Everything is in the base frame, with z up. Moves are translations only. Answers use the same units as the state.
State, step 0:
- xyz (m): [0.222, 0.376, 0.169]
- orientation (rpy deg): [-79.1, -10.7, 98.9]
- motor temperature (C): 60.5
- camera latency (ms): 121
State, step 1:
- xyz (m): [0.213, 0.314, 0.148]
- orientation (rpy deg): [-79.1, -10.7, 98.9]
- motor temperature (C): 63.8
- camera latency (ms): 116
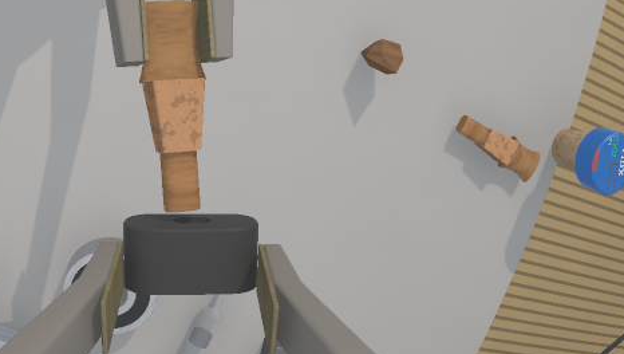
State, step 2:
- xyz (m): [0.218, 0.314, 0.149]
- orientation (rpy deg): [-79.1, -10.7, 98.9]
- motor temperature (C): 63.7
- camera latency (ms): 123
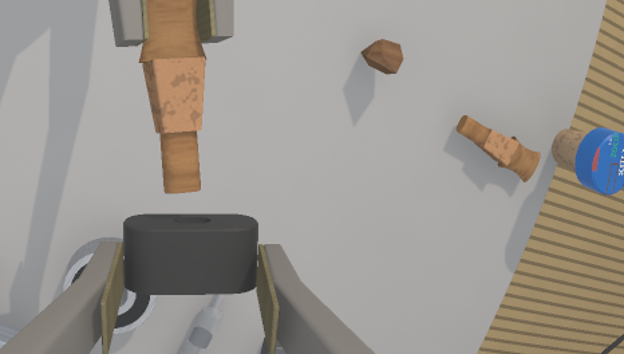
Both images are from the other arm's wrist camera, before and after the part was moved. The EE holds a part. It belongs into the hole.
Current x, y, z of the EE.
[0.218, 0.314, 0.149]
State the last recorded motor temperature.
63.7 C
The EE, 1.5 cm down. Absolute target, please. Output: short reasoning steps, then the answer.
Now at [0.218, 0.314, 0.149]
Move by [0.000, 0.000, -0.015]
x: 0.218 + 0.000 = 0.218
y: 0.314 + 0.000 = 0.314
z: 0.149 - 0.015 = 0.134
So: [0.218, 0.314, 0.134]
